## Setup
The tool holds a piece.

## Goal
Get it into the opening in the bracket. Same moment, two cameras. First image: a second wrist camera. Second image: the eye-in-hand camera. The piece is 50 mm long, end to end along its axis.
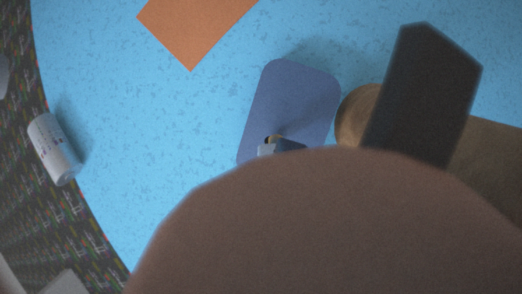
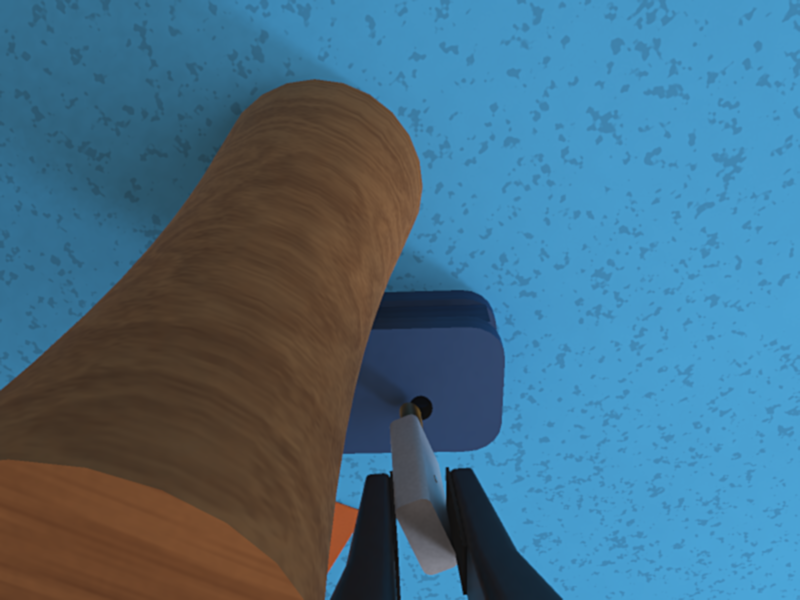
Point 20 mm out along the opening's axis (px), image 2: x=422, y=456

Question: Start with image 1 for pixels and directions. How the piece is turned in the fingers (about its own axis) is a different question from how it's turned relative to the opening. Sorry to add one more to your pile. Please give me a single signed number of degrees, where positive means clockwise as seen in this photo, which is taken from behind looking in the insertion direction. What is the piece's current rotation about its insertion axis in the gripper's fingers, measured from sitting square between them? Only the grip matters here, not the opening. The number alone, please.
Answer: -20

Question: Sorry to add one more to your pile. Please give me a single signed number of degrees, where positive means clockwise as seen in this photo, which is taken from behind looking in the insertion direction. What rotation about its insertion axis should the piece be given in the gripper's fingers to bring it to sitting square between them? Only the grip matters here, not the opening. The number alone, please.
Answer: 20
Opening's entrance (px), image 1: x=272, y=142
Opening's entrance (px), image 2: x=420, y=408
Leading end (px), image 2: x=410, y=413

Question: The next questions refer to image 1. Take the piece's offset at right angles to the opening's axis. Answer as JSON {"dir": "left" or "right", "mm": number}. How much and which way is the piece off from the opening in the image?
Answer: {"dir": "right", "mm": 2.1}

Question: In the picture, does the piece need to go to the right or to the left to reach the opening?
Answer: It needs to go to the left.
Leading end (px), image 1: x=275, y=139

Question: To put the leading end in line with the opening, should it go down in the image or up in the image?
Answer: Down

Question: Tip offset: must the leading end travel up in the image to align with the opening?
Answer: No

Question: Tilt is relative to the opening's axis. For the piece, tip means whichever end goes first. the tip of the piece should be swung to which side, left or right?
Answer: right

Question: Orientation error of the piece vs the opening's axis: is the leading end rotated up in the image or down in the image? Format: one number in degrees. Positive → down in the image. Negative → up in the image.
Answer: -7
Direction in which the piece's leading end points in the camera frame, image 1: [0.00, -0.34, 0.94]
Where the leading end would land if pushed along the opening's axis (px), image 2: x=410, y=404
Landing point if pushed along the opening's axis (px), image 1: x=276, y=137
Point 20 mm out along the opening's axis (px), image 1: x=268, y=151

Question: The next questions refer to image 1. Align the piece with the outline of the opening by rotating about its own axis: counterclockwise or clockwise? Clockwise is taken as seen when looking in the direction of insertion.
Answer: Clockwise
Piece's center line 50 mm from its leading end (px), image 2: x=427, y=537

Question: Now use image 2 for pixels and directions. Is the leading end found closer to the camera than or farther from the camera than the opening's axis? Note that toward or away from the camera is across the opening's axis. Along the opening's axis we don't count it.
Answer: Closer

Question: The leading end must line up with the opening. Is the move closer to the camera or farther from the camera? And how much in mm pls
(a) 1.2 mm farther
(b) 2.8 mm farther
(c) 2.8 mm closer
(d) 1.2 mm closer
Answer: a
